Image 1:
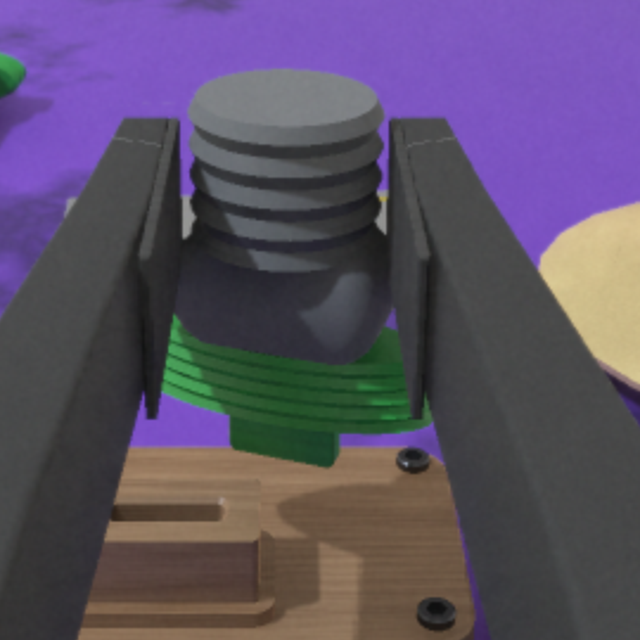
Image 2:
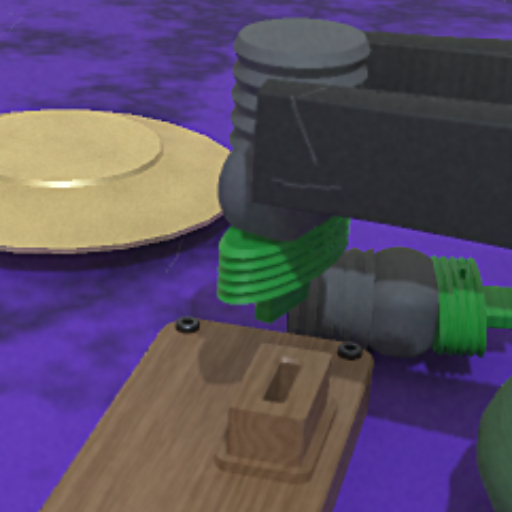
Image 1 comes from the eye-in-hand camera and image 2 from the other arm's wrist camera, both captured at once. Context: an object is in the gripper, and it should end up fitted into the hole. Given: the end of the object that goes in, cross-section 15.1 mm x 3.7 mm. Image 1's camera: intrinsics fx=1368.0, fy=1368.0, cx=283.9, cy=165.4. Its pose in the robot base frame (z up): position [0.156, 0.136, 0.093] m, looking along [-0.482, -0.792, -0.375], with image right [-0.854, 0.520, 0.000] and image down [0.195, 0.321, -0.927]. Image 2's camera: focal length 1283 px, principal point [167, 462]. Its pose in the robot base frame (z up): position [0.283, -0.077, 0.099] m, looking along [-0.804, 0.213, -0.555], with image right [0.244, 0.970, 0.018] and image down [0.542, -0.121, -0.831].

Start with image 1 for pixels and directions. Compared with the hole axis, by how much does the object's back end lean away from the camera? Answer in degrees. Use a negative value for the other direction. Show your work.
Bottom at [284, 451]
50 mm back along its center line: [286, 107]
If it were straight, that would be at [284, 107]
The difference has a component of 0.0 px closer to the camera
At about 2.76 px/mm, that's 0.0 / 2.76 = 0.0 mm
Its back end leans asin(0.0 / 50) = 0° that way
So: 0
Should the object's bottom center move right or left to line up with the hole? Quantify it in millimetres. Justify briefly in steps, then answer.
Bottom at [284, 451], hole at [166, 508]
Gap along the axis ≈ 6.3 mm
Pushed straight in, it lands at [284, 490]
Its miss has a component of 118.2 px right
Scale that way ≈ 7.31 px/mm
Offset = 118.2 / 7.31 = 16.2 mm
So: 16.2 mm left
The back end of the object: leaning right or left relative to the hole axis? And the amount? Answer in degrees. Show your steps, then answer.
Bottom at [284, 451]
50 mm back along its center line: [286, 107]
If it were straight, that would be at [284, 107]
The difference has a component of 1.8 px right
At about 8.12 px/mm, that's 1.8 / 8.12 = 0.2 mm
Its back end leans asin(0.2 / 50) = 0° that way
So: 0°
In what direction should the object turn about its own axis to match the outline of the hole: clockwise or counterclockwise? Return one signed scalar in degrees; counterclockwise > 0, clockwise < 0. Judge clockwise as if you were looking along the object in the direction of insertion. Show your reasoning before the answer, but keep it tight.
Across its bottom, its midline runs from [234, 442] to [334, 461]
Matched to the hole, that would run from [231, 451] to [336, 452]
So it's rolled about 18° clockwise
So: 18
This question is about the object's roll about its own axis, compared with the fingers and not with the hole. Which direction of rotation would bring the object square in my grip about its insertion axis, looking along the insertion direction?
Counterclockwise
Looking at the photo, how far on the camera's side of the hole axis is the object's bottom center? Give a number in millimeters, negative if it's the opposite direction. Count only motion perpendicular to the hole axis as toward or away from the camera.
-3.3
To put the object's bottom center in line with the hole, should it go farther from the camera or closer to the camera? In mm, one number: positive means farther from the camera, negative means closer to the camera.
-3.3
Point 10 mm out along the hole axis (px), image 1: [163, 446]
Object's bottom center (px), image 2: [282, 308]
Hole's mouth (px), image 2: [282, 379]
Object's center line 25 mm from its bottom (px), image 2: [291, 183]
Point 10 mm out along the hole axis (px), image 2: [286, 331]
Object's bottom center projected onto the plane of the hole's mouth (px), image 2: [279, 337]
